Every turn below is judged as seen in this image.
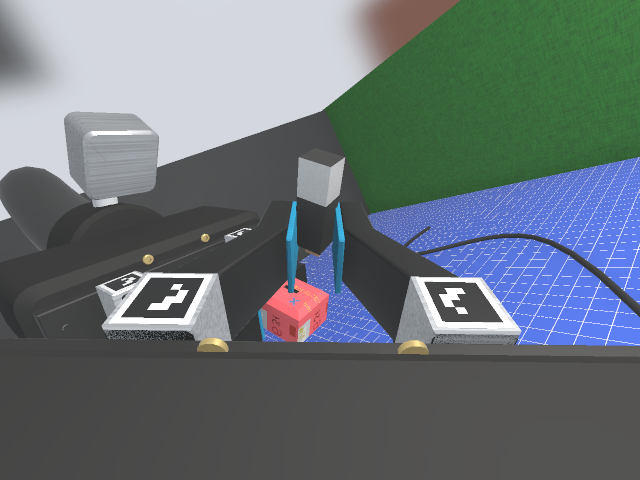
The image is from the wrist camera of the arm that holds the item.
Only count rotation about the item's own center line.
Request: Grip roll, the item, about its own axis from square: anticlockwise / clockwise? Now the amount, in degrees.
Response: Clockwise, 29°
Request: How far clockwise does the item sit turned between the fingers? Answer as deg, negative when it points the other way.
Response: 29
